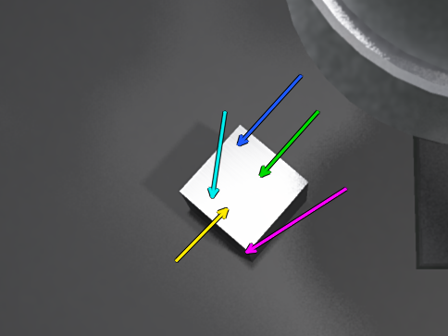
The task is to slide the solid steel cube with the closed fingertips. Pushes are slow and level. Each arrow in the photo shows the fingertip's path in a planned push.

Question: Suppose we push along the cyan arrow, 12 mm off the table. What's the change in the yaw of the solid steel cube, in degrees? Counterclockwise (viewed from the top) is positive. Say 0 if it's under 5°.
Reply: 20
